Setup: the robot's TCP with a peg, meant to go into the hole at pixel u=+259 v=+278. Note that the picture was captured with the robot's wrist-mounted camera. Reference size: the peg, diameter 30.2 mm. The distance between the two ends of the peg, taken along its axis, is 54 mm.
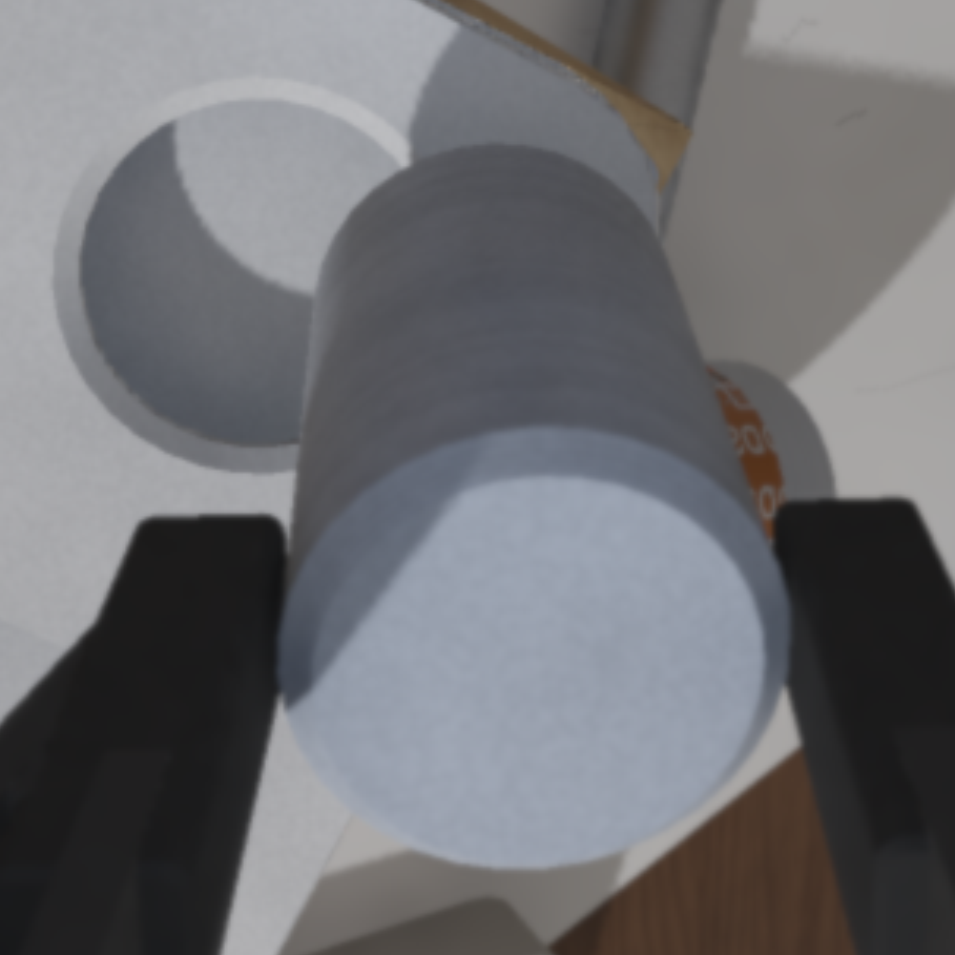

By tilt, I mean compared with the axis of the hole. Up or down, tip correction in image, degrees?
Down 11°

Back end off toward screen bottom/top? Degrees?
Toward screen bottom, 11°

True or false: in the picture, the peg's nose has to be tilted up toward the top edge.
False

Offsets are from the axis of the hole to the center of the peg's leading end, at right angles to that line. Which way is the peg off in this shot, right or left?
It's off to the right.

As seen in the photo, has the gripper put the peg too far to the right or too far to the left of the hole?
It has put it too far to the right.

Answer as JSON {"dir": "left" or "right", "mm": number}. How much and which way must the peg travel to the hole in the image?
{"dir": "left", "mm": 20.3}

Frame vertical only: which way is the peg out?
Toward the bottom
